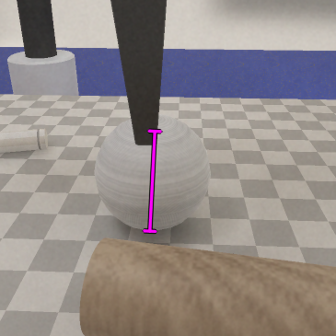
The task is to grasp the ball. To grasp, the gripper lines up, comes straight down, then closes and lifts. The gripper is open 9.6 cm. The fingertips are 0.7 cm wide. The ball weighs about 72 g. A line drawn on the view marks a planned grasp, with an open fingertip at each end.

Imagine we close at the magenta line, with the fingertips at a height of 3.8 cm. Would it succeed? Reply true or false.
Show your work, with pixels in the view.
Open fingertips: (154, 131) and (149, 231)
Way in: clear.
The fingers overlap it by 2.3 cm from their tips.
Width at the pads: 5.7 cm
Once gripped, the pads press on it about 10° from head-on.
Weight: about 72 g
Center of mass: (153, 171), 0.1 cm horizontally from the middle of where it's gripped
The pads can hold that.
Answer: true
